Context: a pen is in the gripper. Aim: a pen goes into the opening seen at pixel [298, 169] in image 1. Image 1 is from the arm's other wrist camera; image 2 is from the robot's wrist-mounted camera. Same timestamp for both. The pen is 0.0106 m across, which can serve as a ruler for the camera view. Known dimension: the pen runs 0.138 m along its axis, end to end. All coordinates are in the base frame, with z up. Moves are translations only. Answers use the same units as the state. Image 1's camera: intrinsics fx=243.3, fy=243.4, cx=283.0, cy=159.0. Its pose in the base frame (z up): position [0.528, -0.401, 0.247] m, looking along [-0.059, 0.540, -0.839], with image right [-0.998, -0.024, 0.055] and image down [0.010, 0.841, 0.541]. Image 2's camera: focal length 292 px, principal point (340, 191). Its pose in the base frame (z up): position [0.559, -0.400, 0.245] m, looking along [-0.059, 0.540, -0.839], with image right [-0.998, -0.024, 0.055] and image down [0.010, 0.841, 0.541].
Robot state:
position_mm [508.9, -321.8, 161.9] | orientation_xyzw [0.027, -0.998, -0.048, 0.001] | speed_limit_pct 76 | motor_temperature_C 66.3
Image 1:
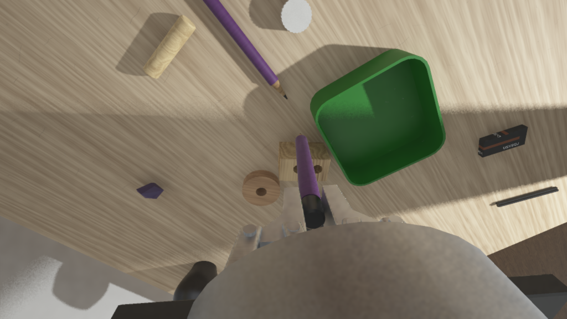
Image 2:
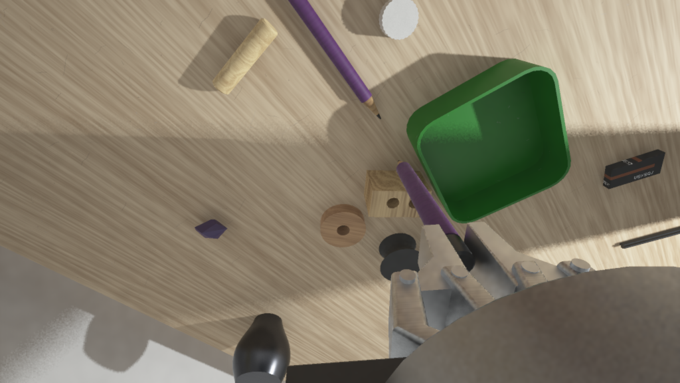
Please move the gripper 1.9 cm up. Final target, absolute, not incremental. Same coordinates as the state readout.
[508.9, -321.8, 180.9]
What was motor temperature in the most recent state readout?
66.3 C
